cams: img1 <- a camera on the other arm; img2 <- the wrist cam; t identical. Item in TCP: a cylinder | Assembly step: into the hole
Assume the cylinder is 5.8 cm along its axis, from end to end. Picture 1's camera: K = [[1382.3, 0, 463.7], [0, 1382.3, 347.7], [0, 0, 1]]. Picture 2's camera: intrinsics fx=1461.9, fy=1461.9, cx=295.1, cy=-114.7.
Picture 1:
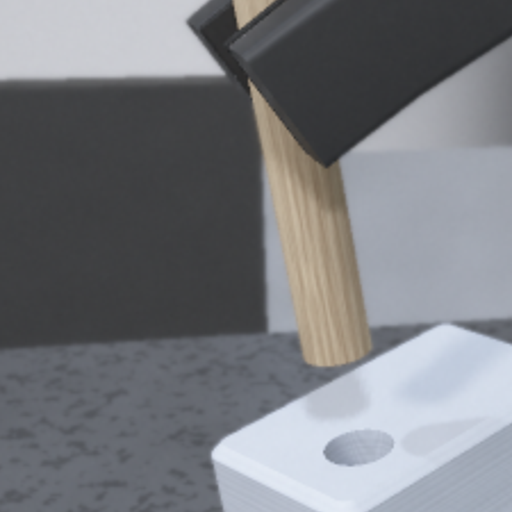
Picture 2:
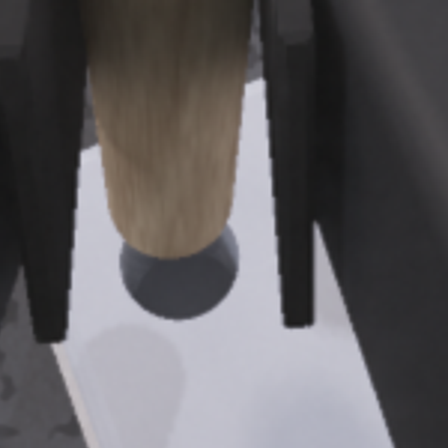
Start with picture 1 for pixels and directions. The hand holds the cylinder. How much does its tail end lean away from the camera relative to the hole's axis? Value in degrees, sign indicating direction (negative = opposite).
2
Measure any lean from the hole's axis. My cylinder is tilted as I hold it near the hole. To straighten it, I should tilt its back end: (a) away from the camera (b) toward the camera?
b
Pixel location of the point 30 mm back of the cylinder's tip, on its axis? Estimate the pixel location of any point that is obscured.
(302, 160)
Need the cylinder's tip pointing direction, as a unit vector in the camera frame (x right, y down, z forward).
[0.13, 0.91, 0.40]
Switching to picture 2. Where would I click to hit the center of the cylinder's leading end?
(170, 195)
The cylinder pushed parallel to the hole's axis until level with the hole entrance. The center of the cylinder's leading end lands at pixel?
(179, 250)
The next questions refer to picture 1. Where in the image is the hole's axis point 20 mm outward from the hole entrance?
(339, 332)
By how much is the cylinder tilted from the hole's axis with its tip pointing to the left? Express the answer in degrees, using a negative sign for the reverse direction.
-1
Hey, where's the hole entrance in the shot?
(358, 447)
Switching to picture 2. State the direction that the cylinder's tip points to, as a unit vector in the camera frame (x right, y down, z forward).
[-0.07, 0.49, 0.87]
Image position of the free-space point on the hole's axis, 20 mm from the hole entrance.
(168, 194)
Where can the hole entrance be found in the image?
(179, 259)
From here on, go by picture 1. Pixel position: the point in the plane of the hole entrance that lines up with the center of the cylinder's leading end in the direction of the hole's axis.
(354, 448)
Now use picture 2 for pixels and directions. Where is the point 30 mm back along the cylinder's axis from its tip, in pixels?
(168, 55)
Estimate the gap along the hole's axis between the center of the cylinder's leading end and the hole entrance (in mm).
17 mm
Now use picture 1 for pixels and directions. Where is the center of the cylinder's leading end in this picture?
(337, 351)
